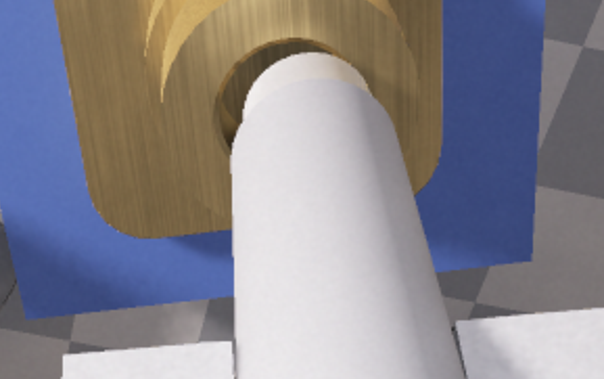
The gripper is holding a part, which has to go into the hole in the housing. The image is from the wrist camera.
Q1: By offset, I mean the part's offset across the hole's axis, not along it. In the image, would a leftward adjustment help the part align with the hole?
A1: Yes
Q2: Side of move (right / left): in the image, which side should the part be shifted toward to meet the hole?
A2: Left
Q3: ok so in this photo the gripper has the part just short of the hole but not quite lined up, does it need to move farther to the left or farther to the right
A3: farther to the left
